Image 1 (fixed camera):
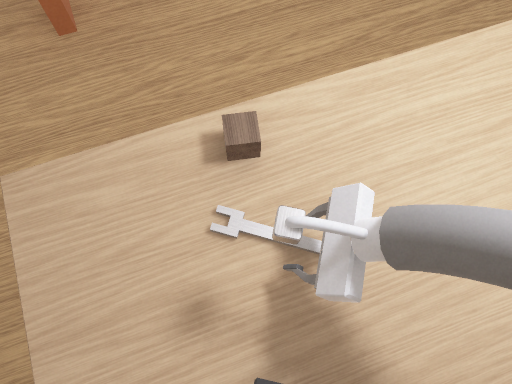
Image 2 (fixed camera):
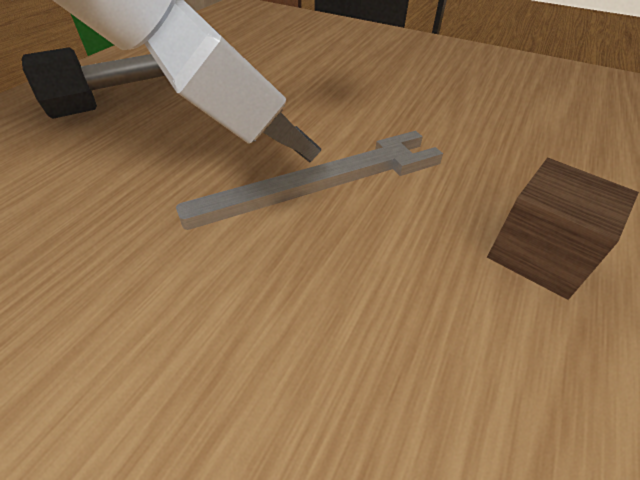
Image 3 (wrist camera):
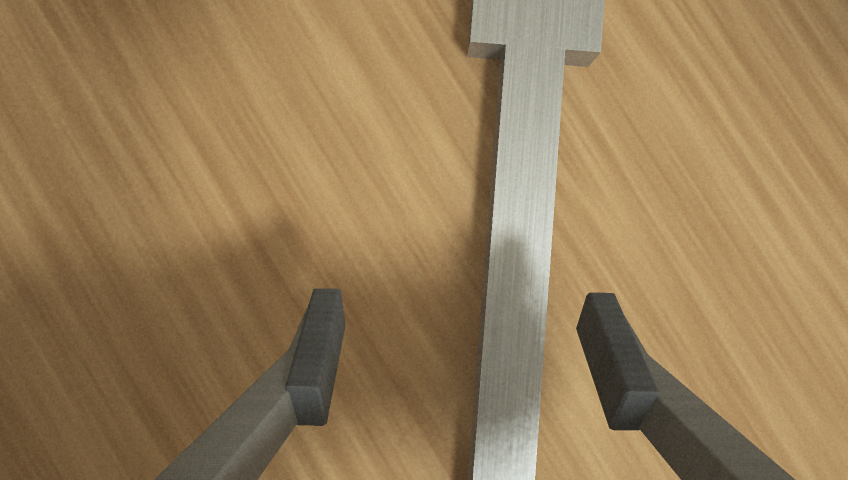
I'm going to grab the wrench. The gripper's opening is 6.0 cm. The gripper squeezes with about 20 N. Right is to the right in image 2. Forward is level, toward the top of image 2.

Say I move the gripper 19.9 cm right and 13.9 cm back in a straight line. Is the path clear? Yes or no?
No
